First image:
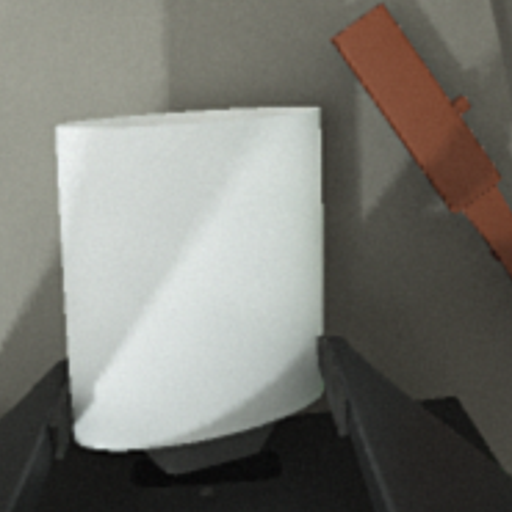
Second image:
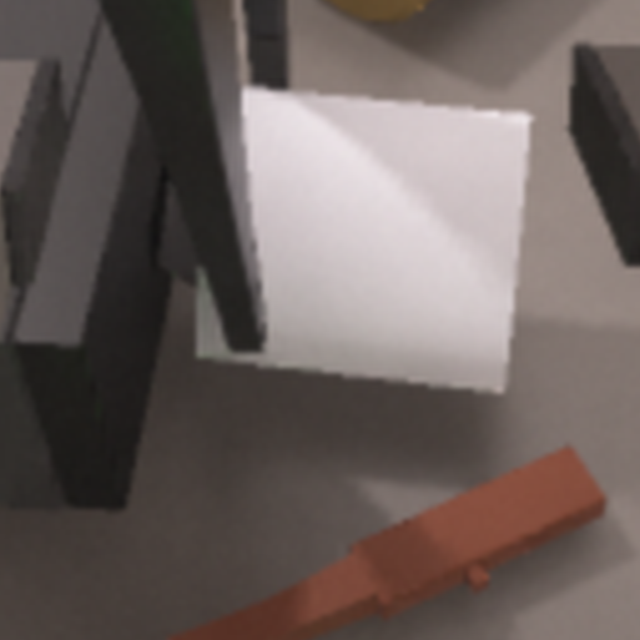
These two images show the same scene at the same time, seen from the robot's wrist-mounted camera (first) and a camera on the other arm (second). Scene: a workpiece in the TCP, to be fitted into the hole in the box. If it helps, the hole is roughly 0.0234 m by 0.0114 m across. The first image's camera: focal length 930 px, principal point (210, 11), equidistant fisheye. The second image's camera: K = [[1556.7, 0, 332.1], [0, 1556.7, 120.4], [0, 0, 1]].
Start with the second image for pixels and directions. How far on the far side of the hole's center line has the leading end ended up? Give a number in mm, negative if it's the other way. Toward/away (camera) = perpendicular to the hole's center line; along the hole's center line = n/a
2.5

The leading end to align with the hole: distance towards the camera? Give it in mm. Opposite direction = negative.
2.5

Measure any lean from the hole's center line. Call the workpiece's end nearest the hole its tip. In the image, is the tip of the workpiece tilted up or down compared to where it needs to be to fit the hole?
up

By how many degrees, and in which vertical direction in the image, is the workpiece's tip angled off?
3° up

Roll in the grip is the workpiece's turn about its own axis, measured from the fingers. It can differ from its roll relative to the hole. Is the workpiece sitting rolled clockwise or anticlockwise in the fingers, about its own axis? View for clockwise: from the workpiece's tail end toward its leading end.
Anticlockwise

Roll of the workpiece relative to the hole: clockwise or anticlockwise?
Anticlockwise
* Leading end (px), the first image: (207, 455)
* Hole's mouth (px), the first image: (207, 466)
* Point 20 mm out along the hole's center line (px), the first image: (197, 355)
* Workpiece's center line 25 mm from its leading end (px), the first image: (202, 314)
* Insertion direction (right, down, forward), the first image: [0.08, 1.00, -0.01]
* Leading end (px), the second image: (169, 214)
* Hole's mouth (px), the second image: (164, 202)
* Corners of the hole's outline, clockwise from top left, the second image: (172, 124), (179, 169), (155, 281), (147, 237)
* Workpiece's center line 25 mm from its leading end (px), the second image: (321, 230)
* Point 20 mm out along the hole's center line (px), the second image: (287, 209)
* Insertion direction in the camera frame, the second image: [-0.99, -0.05, 0.09]
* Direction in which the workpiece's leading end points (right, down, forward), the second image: [-0.99, -0.10, 0.11]
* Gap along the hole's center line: 0.6 mm
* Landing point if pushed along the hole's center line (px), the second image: (166, 214)
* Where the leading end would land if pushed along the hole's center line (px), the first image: (207, 458)
